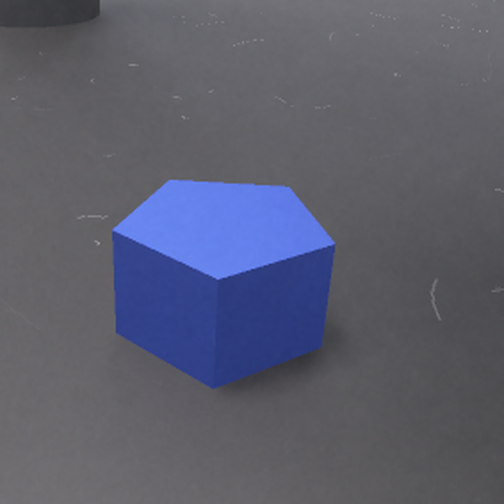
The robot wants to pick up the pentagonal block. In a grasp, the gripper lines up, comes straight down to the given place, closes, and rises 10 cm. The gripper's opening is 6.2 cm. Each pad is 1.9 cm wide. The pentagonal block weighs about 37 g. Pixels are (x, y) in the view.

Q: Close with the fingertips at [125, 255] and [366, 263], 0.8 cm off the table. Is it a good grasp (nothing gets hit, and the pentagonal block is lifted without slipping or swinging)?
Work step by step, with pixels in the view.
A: Way in: clear.
The fingers overlap it by 1.9 cm from their tips.
Width at the pads: 3.6 cm
Once gripped, the pads press on it about 20° from head-on.
Weight: about 37 g
Center of mass: [222, 272], 1.6 cm horizontally from the middle of where it's gripped
The pads can hold that.
Answer: Yes
